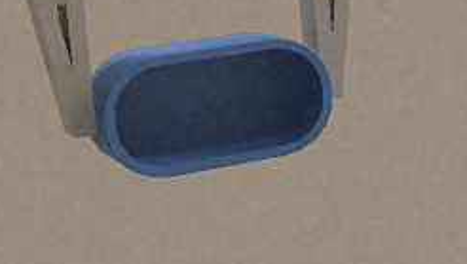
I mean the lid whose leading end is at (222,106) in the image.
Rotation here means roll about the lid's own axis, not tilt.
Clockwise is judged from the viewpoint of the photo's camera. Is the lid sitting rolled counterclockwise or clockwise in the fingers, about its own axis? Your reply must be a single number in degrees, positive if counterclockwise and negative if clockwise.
+1

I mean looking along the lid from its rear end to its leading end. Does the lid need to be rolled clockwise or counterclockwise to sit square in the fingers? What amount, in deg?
counterclockwise, 1 deg
